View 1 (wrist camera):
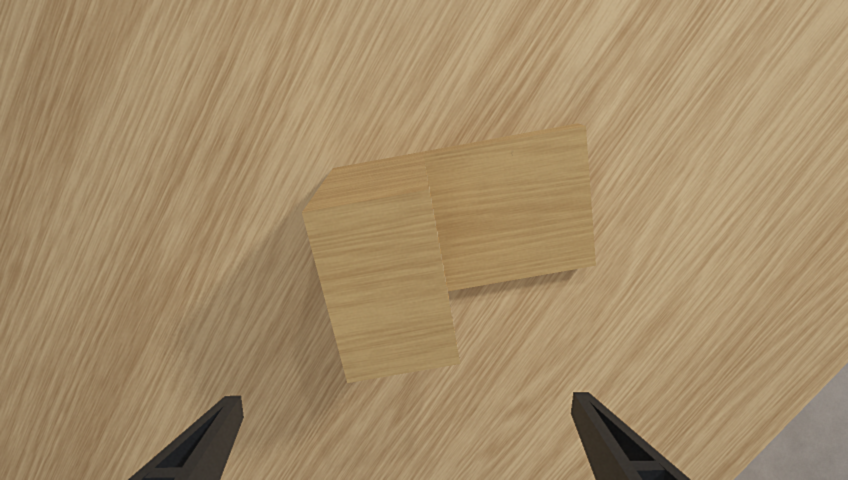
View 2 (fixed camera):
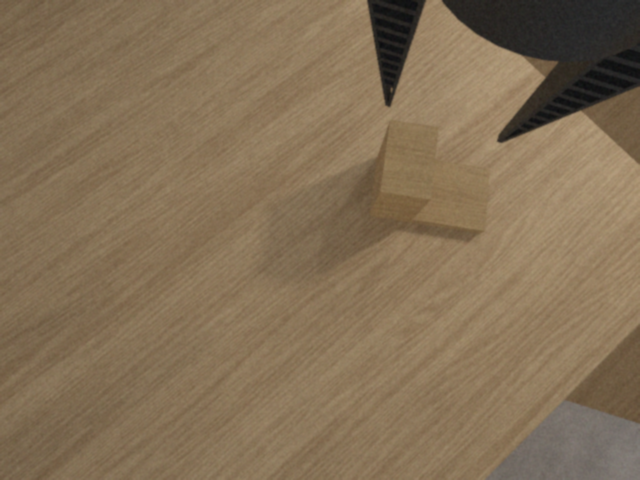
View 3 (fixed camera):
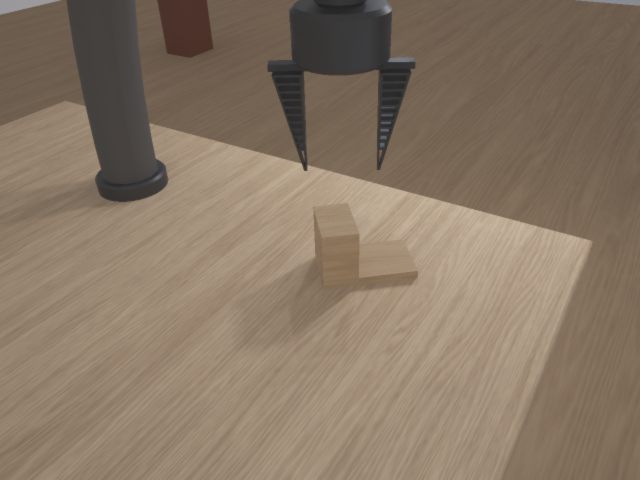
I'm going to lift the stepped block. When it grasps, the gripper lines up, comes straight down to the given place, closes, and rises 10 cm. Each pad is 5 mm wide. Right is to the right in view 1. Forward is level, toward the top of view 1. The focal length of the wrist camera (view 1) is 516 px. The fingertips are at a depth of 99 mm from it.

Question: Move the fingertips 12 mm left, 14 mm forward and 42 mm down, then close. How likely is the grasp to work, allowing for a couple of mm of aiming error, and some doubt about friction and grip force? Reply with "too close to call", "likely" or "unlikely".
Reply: unlikely

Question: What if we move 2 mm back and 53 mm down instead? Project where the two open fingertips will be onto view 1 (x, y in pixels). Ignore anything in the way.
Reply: (298, 295) and (517, 294)
